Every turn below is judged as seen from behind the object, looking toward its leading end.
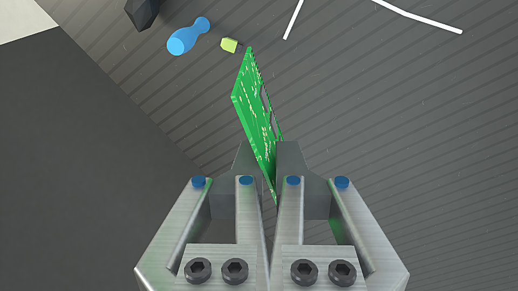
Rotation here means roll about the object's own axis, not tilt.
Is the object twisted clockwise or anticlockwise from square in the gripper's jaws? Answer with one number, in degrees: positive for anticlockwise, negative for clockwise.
18
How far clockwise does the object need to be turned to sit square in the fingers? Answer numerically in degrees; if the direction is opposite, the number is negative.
18
